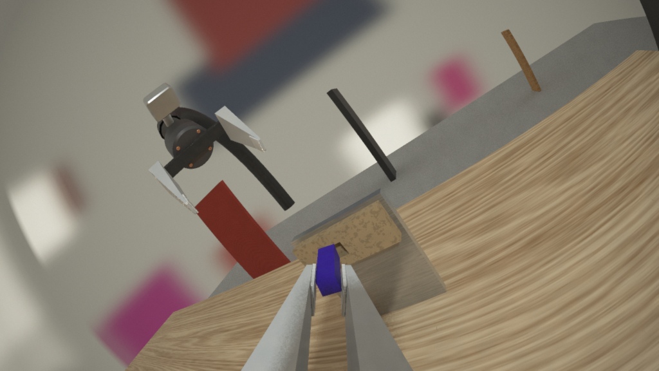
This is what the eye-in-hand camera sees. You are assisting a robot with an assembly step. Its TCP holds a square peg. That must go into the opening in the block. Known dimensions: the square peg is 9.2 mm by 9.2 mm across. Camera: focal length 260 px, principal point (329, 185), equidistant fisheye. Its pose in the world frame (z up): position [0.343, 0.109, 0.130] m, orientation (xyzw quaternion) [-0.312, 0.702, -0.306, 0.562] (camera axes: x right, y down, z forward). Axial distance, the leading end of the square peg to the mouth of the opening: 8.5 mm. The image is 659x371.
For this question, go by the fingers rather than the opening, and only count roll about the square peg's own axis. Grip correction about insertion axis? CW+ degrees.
+21°
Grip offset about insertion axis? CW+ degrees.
-21°
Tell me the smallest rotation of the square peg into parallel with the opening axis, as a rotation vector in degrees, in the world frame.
[0, 0, -18]
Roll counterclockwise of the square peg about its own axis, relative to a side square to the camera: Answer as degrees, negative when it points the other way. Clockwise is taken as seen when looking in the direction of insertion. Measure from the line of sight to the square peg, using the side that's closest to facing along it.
+21
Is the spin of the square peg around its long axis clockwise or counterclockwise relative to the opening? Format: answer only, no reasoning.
Clockwise
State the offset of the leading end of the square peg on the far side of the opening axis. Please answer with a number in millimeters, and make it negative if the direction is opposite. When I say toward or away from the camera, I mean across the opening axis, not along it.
-3
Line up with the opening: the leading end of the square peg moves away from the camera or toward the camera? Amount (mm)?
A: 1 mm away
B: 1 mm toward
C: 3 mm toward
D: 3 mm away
D
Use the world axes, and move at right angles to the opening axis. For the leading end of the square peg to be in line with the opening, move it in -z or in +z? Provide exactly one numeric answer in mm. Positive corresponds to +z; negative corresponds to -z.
-5
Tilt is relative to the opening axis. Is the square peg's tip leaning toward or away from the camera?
It's leaning away from the camera.
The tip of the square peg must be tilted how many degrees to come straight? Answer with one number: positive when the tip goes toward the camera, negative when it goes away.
+14°
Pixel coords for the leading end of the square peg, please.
(328, 253)
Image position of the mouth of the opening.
(338, 250)
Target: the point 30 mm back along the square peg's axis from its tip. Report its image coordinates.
(328, 284)
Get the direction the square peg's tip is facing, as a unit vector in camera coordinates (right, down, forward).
[0.00, -0.23, 0.97]
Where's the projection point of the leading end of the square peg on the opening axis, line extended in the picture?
(334, 260)
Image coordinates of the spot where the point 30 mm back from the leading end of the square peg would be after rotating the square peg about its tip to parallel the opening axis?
(312, 291)
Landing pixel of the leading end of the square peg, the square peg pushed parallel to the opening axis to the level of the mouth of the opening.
(332, 244)
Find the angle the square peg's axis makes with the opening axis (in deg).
18 degrees
